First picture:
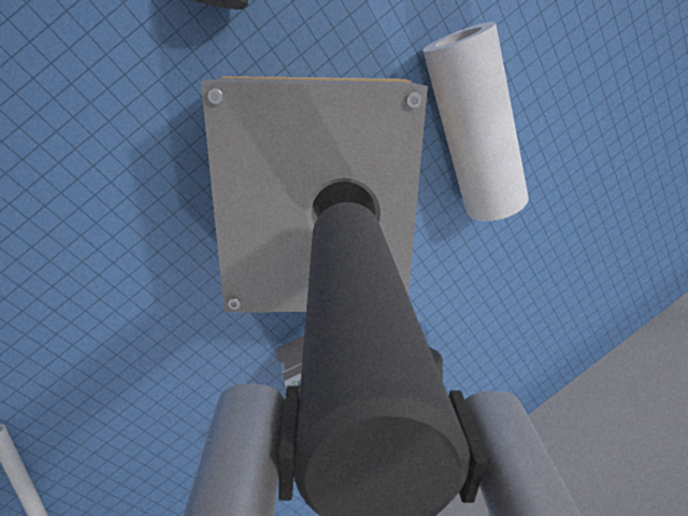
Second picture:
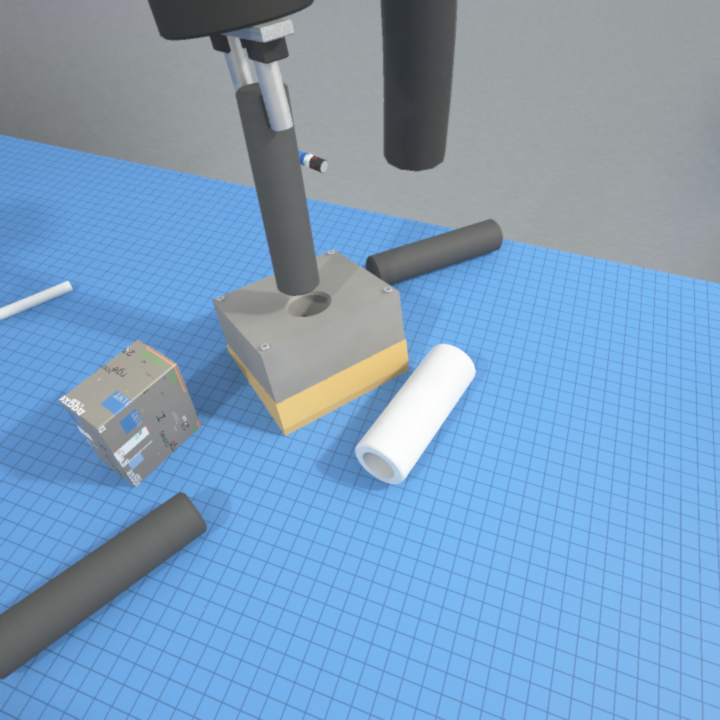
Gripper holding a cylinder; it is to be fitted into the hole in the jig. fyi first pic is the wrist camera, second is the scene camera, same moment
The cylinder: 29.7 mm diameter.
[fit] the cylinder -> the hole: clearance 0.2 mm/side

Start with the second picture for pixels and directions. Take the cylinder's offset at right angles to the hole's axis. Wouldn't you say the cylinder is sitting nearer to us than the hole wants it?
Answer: Yes

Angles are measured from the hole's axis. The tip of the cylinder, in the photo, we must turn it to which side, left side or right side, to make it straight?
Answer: right

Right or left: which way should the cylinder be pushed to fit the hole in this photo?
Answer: It should be pushed to the right.

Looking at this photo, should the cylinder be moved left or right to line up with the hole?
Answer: It should be moved right.
